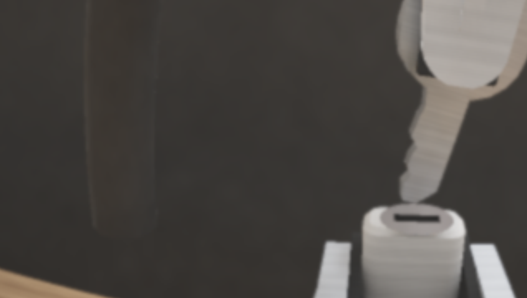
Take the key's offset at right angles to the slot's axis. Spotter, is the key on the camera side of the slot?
Yes
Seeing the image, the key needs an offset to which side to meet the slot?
The right
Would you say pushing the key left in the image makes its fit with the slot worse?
Yes
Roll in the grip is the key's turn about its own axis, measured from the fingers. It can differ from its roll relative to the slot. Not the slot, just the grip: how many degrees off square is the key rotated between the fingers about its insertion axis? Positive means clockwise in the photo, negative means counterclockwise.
-10°
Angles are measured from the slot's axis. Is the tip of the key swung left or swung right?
It's swung left.
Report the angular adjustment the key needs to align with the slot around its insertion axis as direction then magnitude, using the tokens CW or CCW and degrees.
CW 10
